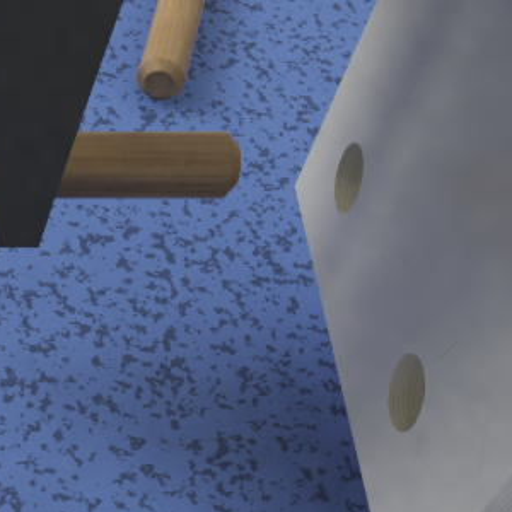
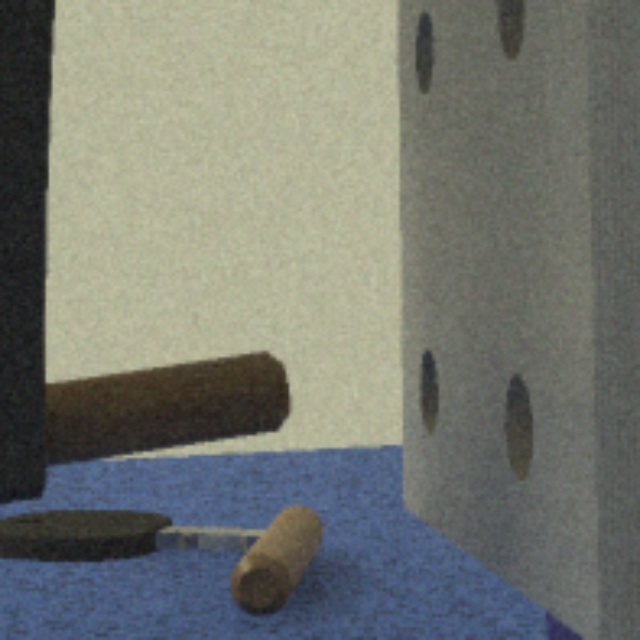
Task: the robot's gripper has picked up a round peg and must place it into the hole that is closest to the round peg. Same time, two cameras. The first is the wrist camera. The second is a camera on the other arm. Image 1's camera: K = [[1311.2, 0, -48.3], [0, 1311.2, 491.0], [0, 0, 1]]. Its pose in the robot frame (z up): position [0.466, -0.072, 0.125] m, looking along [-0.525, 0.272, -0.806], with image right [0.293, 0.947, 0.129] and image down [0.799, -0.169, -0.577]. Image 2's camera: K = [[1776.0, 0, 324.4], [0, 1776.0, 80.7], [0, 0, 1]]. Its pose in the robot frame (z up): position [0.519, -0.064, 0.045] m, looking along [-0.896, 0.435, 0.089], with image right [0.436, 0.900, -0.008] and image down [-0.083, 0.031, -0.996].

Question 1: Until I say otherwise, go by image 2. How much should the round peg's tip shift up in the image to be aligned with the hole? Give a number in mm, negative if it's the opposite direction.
-0.6
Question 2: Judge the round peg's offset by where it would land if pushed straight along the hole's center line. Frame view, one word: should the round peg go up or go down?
down
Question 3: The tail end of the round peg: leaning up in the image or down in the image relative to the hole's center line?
Down
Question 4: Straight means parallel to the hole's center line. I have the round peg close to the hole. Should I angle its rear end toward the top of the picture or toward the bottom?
Top
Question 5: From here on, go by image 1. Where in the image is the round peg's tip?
[236, 165]
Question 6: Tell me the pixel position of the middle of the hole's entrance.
[348, 178]
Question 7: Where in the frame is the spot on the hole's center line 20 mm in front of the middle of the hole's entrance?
[178, 161]
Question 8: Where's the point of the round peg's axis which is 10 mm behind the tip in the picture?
[147, 165]
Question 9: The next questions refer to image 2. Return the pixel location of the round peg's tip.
[286, 388]
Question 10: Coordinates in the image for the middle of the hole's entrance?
[429, 392]
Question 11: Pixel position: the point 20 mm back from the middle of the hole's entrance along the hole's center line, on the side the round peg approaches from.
[215, 396]
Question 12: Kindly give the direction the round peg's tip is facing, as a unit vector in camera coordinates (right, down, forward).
[0.98, -0.12, 0.16]
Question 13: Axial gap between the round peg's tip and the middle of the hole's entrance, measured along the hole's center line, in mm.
13.5 mm
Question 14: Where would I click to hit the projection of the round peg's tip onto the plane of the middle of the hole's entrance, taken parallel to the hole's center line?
[429, 385]
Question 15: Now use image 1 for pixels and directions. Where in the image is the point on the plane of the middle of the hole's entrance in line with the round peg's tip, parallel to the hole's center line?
[351, 176]
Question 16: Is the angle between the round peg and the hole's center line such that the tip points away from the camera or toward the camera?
Toward
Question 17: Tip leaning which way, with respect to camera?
Toward the camera.
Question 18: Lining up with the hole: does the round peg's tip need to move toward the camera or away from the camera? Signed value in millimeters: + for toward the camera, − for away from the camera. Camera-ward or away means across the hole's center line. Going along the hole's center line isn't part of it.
-0.8
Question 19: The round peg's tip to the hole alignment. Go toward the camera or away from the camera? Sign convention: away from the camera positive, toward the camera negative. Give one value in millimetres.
0.8
